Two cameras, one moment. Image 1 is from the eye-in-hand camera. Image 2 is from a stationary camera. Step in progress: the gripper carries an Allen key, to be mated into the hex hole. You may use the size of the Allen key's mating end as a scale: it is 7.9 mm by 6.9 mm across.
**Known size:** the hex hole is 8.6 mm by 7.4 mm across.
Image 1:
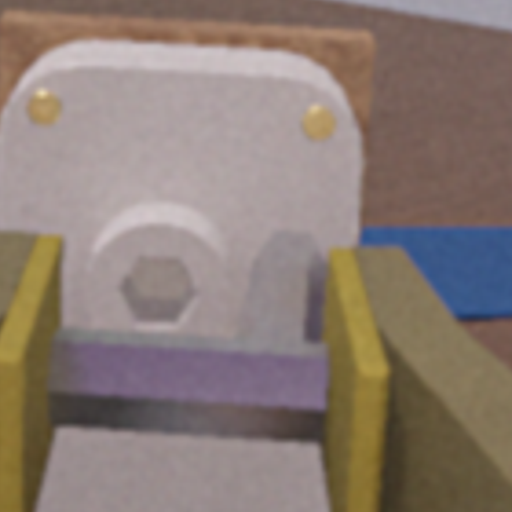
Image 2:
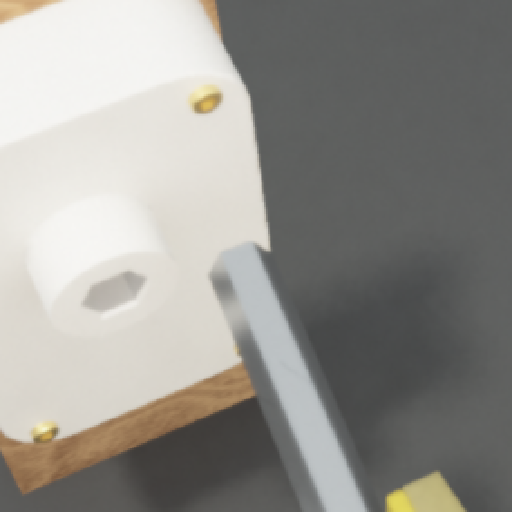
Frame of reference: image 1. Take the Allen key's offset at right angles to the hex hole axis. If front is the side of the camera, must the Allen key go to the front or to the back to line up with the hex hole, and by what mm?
To the back, 5.2 mm.
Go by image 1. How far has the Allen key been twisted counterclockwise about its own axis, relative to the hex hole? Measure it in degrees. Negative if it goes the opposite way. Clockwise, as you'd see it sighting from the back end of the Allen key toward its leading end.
1
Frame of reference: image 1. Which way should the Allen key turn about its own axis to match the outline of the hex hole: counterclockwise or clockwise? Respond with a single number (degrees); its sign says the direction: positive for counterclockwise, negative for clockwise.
-1
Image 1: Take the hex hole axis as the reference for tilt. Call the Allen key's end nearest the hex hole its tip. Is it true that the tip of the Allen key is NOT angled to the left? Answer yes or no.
yes
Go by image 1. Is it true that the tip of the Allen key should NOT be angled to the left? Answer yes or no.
no
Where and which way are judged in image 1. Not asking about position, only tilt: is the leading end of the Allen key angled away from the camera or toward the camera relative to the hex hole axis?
away
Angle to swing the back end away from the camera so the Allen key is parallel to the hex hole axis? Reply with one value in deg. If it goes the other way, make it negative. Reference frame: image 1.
5
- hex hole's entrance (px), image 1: [158, 293]
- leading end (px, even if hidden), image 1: [290, 261]
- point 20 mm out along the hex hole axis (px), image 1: [150, 356]
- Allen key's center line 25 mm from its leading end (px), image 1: [283, 317]
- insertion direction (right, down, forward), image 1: [-0.02, -0.26, 0.97]
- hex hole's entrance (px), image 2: [115, 294]
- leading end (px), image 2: [238, 261]
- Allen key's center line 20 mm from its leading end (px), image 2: [295, 398]
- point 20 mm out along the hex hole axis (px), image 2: [180, 432]
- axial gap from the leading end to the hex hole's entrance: 5.7 mm
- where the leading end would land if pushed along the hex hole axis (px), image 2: [219, 222]
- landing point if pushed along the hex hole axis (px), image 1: [288, 246]
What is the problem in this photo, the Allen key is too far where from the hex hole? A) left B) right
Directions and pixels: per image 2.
B
